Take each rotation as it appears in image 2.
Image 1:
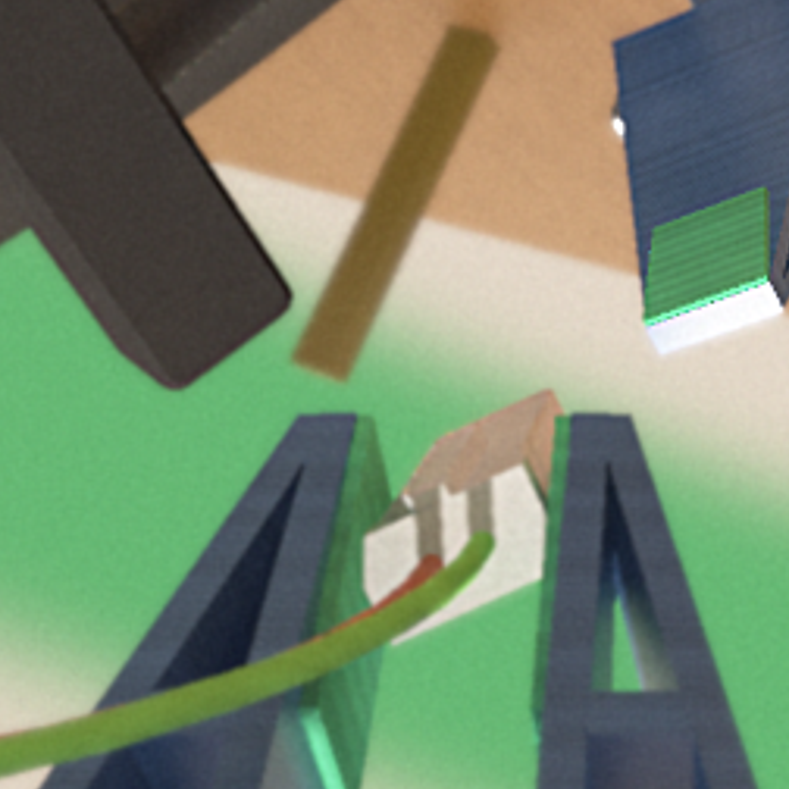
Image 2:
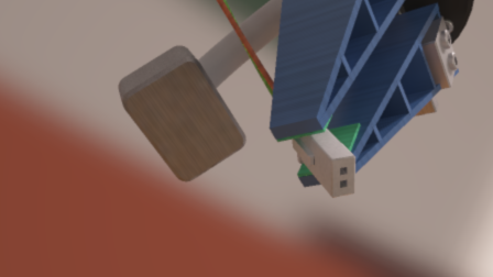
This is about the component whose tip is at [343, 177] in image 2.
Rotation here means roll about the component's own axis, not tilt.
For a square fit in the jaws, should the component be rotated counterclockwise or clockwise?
counterclockwise
